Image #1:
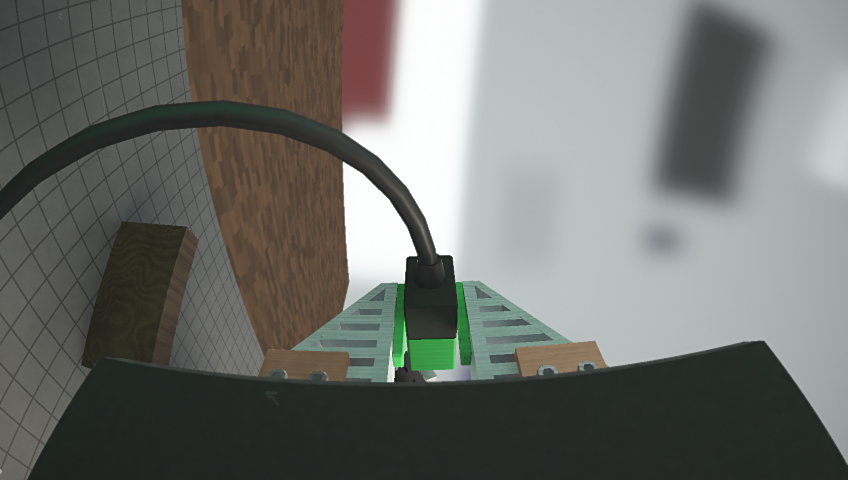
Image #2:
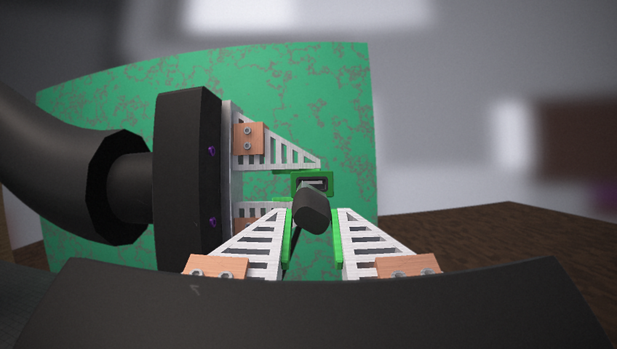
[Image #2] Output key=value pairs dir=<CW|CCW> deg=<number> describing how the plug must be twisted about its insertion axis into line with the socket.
dir=CCW deg=33

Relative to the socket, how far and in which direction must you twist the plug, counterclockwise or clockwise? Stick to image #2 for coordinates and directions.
Twist it 33° counterclockwise.

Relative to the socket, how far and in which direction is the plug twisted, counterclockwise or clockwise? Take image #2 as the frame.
It's twisted 33° clockwise.

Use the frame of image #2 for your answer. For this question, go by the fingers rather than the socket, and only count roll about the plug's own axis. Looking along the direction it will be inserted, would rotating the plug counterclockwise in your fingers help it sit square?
Yes

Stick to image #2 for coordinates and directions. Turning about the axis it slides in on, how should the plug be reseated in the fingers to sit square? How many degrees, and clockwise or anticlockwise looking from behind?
31 degrees anticlockwise

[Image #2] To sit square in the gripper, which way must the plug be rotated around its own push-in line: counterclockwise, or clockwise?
It must be rotated counterclockwise, by 31 degrees.

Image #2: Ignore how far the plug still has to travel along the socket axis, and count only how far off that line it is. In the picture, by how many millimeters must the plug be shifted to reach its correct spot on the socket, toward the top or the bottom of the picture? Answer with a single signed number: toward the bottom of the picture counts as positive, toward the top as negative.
-3 mm

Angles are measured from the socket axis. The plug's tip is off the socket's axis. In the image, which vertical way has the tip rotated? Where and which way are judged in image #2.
Up

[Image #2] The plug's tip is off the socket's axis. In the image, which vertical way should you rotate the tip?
Down

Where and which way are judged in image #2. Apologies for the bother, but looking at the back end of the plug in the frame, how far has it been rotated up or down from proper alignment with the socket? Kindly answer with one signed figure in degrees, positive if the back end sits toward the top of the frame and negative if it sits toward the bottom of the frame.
-19°
